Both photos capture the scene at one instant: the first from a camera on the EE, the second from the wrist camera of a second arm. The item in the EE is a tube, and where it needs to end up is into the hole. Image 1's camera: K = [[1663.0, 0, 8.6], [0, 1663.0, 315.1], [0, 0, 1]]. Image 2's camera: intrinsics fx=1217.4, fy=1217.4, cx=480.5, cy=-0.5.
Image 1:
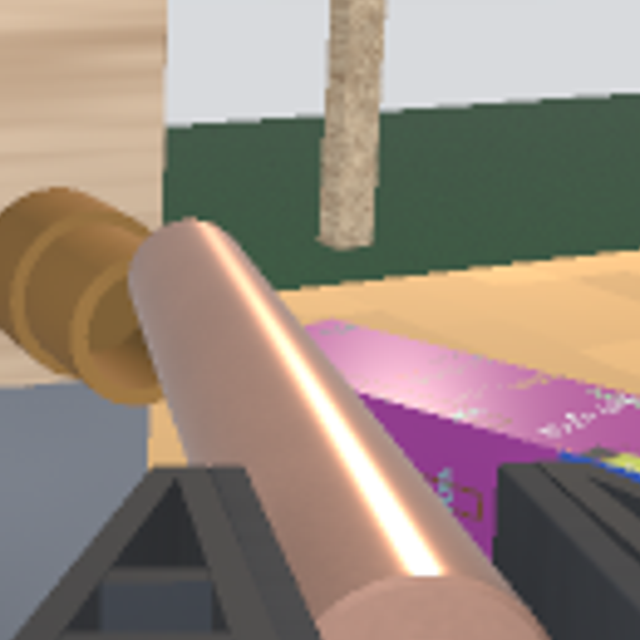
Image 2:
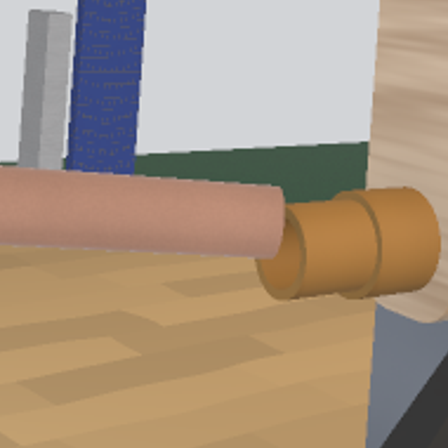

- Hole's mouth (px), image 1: (144, 330)
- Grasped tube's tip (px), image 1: (188, 278)
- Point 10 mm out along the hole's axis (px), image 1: (174, 351)
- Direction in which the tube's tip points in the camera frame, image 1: [0.01, -0.20, 0.98]
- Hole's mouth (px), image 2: (279, 252)
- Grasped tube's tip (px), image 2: (274, 222)
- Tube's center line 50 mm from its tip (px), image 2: (35, 207)
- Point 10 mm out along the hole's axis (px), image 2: (240, 256)
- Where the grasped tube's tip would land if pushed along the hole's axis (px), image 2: (292, 220)
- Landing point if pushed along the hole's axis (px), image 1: (174, 270)
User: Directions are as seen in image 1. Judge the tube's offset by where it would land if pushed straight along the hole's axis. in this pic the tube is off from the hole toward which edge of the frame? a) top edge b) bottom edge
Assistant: a
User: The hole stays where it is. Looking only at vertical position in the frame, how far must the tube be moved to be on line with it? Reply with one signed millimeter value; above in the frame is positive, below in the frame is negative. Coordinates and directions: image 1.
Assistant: -8.0 mm
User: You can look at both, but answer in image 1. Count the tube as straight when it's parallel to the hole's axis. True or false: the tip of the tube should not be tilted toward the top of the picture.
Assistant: False
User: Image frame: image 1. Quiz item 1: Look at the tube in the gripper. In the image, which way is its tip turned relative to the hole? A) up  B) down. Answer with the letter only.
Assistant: B
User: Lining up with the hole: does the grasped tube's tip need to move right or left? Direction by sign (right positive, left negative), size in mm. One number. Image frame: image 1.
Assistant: -4.1
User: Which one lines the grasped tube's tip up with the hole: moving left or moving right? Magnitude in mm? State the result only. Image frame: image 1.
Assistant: Left, 4.1 mm
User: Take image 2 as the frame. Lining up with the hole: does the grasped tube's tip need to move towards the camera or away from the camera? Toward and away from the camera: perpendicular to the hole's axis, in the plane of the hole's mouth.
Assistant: Away
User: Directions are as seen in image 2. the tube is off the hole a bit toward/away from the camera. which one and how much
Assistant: toward, 6.0 mm
